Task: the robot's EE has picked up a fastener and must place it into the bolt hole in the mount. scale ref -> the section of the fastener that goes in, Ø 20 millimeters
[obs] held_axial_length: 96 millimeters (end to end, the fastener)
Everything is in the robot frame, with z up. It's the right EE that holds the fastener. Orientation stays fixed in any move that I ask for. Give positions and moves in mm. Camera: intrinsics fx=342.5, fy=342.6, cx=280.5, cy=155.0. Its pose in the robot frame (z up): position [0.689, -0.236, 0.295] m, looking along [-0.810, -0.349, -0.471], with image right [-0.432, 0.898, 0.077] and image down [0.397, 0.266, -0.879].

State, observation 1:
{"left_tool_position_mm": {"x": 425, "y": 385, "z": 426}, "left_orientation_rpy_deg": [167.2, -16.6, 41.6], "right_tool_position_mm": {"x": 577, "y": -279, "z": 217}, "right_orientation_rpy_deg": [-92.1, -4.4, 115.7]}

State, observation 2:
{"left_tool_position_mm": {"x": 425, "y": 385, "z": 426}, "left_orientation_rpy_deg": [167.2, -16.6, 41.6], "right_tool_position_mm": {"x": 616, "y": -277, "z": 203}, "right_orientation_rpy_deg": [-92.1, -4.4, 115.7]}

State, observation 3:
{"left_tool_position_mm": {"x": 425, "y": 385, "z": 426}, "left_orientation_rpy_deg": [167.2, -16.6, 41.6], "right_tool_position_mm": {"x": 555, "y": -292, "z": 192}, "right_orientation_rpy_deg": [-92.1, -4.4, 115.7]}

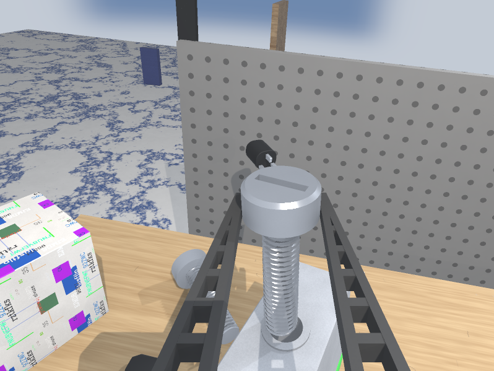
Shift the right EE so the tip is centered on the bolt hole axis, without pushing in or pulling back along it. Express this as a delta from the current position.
{"x": -1, "y": 3, "z": 0}

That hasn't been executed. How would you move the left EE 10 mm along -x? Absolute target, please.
{"x": 415, "y": 385, "z": 426}
